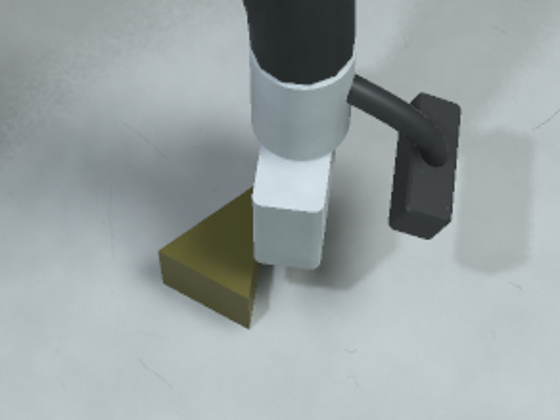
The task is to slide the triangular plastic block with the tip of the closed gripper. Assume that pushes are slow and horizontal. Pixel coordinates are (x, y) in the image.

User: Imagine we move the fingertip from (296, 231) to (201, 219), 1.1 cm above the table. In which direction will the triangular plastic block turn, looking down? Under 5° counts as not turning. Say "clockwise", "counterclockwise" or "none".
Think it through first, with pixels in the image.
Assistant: In the image, it goes mostly left.
The center of mass is at (226, 257). Projected to the push's height, it's at (226, 265).
The push's line passes above the center of mass.
Pushing left, above the center of mass, turns it counterclockwise.
Answer: counterclockwise
